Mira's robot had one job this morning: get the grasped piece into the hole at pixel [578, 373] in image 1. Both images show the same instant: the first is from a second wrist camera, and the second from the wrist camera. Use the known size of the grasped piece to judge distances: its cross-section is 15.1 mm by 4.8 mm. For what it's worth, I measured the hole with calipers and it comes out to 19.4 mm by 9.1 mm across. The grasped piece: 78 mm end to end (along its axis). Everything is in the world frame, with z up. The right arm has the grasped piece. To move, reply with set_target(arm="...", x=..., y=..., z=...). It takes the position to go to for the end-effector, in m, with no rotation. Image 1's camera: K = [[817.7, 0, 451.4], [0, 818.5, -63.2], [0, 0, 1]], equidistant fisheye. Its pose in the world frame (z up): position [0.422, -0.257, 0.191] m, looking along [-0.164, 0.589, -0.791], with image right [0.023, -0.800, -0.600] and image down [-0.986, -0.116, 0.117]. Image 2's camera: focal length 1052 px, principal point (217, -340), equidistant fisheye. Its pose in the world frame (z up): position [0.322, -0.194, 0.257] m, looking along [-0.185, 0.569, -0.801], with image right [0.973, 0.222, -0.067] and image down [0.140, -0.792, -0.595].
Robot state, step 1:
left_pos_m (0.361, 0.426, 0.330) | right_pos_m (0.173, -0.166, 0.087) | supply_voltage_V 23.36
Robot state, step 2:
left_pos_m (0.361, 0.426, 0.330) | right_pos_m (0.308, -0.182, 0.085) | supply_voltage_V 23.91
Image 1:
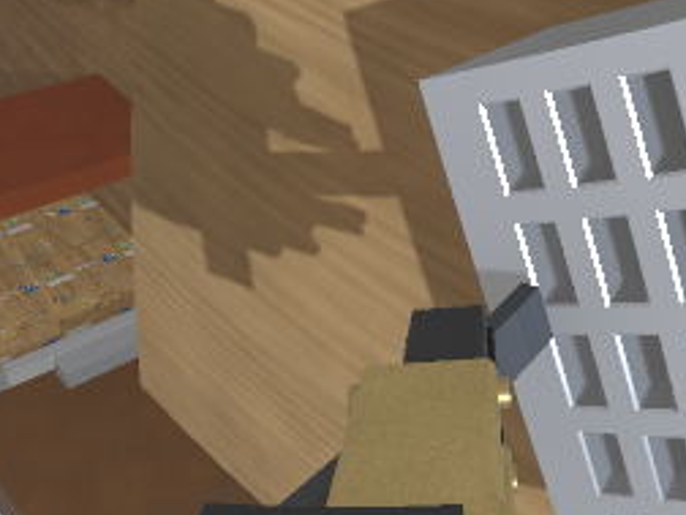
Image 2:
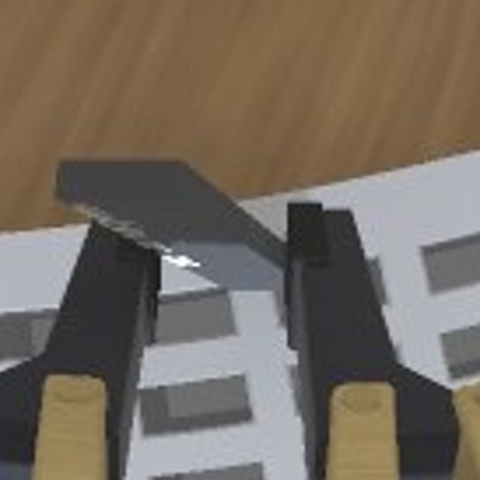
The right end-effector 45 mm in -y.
set_target(arm="right", x=0.308, y=-0.227, z=0.085)
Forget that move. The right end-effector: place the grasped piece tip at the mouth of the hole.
set_target(arm="right", x=0.293, y=-0.193, z=0.083)
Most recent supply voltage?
23.91 V
